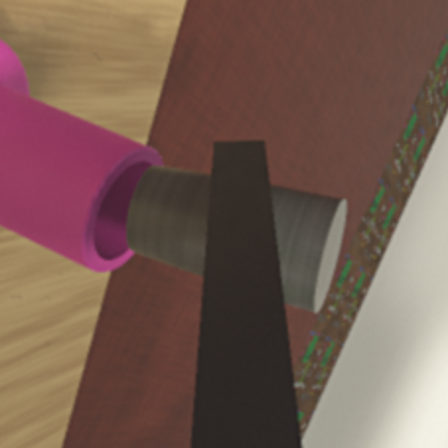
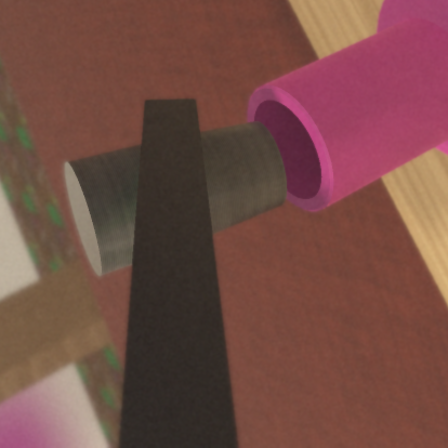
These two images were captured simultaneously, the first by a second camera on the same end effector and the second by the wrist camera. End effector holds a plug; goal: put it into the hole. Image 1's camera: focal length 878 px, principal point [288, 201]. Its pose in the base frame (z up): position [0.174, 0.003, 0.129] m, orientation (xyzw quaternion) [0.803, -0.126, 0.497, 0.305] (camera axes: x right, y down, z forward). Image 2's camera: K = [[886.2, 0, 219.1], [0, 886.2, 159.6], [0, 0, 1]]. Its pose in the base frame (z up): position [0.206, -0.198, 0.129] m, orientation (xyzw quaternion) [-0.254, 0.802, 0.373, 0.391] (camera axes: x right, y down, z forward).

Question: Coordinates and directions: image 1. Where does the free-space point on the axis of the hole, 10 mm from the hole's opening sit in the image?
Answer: [179, 234]
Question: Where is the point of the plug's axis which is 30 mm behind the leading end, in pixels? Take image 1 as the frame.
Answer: [328, 255]
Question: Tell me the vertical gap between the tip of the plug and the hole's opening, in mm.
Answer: 3 mm
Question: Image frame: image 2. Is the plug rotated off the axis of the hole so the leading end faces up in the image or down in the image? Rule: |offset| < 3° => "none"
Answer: Down
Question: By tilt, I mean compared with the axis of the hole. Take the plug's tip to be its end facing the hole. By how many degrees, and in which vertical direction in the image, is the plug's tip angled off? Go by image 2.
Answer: 10° down
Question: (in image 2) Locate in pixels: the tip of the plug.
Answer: [266, 164]
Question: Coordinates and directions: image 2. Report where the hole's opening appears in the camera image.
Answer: [286, 150]
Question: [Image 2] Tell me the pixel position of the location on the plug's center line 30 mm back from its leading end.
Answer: [85, 218]
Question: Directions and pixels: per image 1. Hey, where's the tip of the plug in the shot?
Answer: [145, 208]
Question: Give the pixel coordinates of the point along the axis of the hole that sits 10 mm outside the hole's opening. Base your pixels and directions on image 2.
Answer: [235, 175]
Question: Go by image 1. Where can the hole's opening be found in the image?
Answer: [127, 211]
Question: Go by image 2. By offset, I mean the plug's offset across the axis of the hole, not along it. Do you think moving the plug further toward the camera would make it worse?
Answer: No
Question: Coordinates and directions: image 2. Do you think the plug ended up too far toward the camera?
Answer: No
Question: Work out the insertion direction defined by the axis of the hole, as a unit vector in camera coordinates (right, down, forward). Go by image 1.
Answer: [-0.87, -0.36, 0.32]
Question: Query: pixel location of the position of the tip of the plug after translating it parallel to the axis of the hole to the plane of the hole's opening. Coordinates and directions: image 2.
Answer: [283, 155]
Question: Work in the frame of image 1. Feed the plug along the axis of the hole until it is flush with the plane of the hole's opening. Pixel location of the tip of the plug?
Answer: [128, 200]
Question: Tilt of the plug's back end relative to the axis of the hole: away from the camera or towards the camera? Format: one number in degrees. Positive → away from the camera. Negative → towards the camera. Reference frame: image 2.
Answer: 7
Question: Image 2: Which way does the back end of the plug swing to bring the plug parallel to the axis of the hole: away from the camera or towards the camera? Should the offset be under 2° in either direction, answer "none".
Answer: Towards
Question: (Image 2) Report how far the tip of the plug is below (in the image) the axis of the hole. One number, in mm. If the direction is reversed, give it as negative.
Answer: 1
